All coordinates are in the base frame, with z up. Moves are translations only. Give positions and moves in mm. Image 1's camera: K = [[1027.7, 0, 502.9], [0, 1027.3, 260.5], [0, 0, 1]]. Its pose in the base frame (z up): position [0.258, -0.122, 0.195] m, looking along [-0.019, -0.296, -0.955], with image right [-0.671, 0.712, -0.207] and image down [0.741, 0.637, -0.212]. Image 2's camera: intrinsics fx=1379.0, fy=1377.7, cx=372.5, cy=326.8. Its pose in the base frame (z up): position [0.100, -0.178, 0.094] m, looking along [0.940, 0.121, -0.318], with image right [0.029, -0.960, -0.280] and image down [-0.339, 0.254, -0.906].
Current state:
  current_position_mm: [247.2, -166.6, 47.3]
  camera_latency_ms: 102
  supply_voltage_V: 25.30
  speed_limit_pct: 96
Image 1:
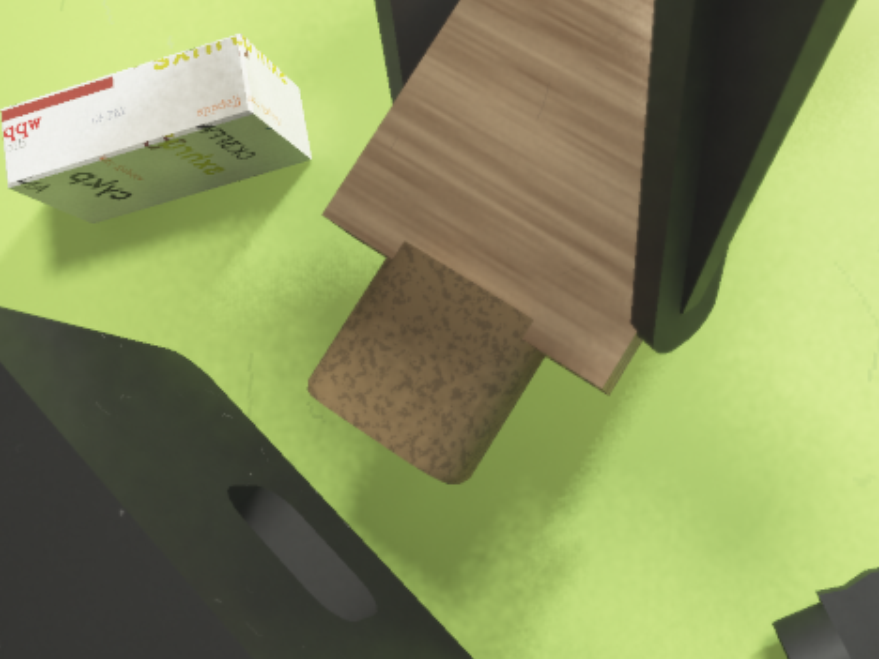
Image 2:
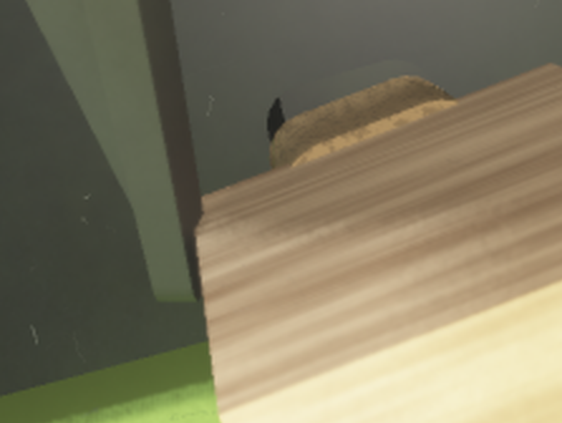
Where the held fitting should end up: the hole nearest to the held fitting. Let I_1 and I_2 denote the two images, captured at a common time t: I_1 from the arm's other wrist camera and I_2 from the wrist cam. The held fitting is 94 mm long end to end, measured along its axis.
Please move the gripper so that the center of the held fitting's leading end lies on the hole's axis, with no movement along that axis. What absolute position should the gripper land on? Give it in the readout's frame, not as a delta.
[247.2, -164.4, 47.3]
